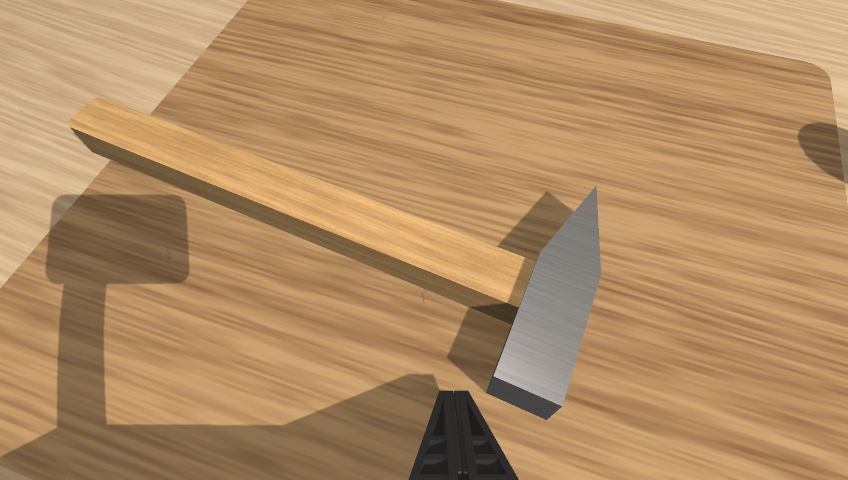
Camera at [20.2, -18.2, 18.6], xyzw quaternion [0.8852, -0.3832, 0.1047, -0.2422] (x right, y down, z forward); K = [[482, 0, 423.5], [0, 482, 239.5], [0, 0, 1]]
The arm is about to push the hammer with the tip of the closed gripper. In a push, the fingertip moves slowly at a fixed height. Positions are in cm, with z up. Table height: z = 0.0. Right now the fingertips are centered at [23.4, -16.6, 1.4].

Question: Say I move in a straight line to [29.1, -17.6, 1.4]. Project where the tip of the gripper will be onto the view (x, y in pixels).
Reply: [573, 315]

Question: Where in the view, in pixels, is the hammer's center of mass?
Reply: [509, 291]

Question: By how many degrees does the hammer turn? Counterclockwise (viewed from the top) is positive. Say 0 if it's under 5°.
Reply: 33
